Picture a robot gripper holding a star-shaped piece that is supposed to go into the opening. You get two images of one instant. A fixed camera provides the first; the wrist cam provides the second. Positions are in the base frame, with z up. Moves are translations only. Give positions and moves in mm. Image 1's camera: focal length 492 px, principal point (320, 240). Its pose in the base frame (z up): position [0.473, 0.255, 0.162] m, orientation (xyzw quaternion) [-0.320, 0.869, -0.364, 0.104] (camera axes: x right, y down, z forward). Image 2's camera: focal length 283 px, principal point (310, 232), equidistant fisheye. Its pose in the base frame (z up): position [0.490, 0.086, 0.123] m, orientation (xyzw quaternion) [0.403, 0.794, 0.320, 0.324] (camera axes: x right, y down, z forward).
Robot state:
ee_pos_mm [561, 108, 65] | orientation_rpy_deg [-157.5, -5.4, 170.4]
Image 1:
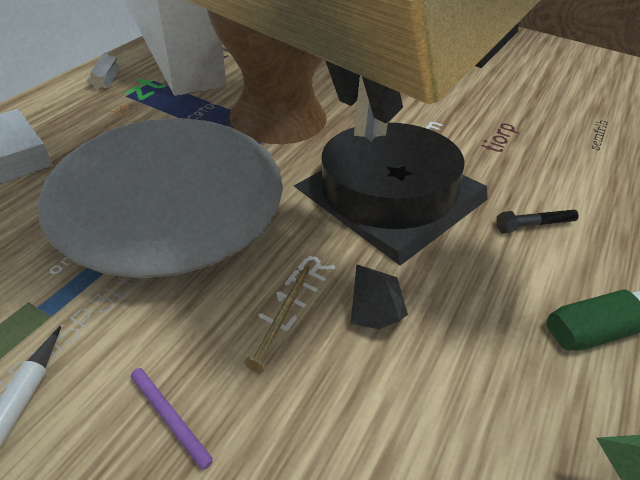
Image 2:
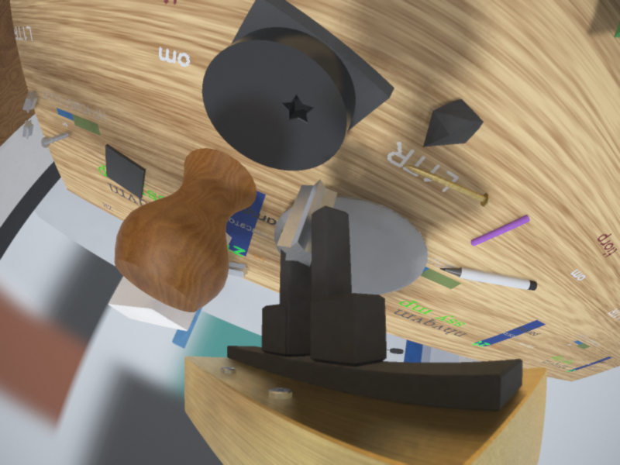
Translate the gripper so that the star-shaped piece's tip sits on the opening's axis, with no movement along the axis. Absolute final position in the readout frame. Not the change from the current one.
[558, 85, 65]
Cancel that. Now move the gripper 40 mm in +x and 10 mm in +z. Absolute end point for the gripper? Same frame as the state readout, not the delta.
[601, 108, 75]
